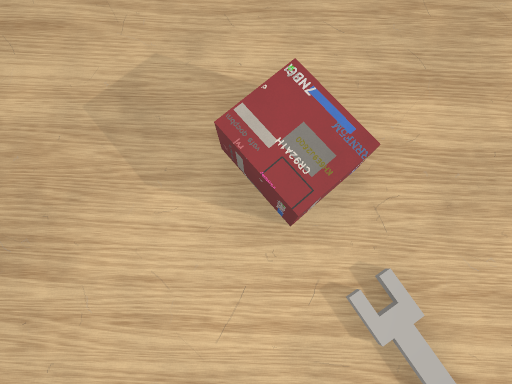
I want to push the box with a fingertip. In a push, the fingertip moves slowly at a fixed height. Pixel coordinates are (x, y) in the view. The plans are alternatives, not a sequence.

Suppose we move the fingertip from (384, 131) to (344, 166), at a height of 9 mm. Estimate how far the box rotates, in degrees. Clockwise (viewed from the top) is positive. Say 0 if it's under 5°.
22

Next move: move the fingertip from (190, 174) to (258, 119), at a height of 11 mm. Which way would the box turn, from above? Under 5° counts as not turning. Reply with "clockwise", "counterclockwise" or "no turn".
clockwise

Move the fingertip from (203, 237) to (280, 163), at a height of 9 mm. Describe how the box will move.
It slides along with almost no turn.

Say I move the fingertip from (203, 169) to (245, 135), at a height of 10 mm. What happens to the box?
It slides, and turns clockwise by about 30° (seen from above).

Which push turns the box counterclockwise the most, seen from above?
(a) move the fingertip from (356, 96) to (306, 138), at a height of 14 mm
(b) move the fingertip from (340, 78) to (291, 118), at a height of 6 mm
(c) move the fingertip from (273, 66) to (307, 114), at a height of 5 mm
(b)

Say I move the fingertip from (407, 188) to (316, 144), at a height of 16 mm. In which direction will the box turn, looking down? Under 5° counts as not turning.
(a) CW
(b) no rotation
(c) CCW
c

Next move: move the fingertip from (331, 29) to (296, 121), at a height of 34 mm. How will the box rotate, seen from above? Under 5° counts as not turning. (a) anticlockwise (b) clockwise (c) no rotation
a

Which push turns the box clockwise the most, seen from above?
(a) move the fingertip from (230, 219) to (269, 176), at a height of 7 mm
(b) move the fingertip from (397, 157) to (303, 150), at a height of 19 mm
(b)
